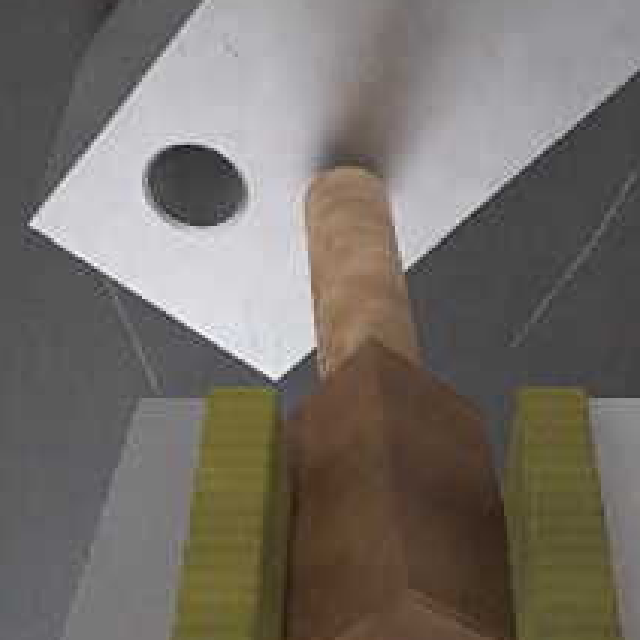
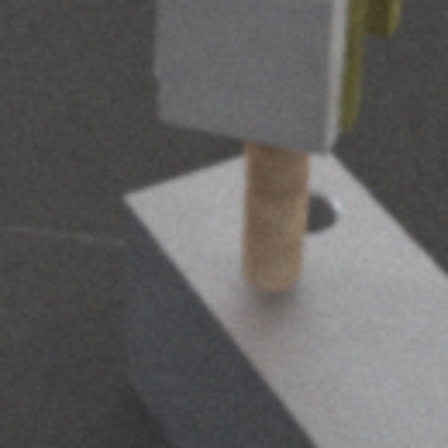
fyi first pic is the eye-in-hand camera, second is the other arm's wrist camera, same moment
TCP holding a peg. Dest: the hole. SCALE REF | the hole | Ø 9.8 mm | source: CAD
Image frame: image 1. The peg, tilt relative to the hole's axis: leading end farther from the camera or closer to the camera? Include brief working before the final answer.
Leading end at (345, 199)
50 mm back along its center line: (399, 583)
If it were straight, that would be at (326, 603)
The difference has a component of 24.5 px closer to the camera
At about 7.81 px/mm, that's 24.5 / 7.81 = 3.1 mm
Its tail end leans asin(3.1 / 50) = 4° that way, so its leading end points farther from the camera
So: farther
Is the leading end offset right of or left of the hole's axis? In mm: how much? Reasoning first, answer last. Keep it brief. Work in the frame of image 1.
Leading end at (345, 199), hole at (195, 190)
Gap along the axis ≈ 0.5 mm
Pushed straight in, it lands at (345, 196)
Its miss has a component of 150.3 px right
Scale that way ≈ 9.87 px/mm
Offset = 150.3 / 9.87 = 15.2 mm
So: right, 15.2 mm
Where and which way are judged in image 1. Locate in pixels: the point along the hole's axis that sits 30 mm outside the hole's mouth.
(156, 400)
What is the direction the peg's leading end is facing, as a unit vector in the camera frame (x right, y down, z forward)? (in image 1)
[-0.11, -0.78, 0.61]
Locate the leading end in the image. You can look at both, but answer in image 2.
(271, 272)
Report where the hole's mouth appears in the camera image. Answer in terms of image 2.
(305, 210)
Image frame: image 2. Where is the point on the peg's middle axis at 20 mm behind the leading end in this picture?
(277, 172)
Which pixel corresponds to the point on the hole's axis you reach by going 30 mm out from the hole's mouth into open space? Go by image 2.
(313, 44)
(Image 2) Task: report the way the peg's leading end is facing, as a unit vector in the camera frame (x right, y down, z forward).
[-0.04, 0.81, 0.58]
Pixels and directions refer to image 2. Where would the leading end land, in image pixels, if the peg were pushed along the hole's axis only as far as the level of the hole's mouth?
(271, 275)
